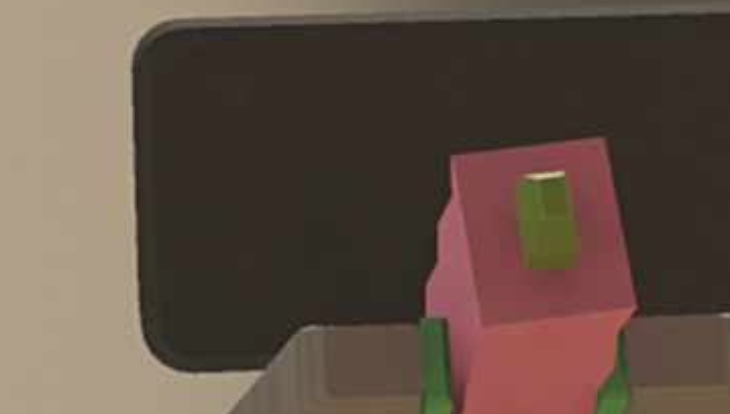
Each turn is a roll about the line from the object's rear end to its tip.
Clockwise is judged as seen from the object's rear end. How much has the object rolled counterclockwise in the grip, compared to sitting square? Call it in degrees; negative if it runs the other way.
-6
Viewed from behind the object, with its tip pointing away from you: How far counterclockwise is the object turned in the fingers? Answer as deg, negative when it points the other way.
-6
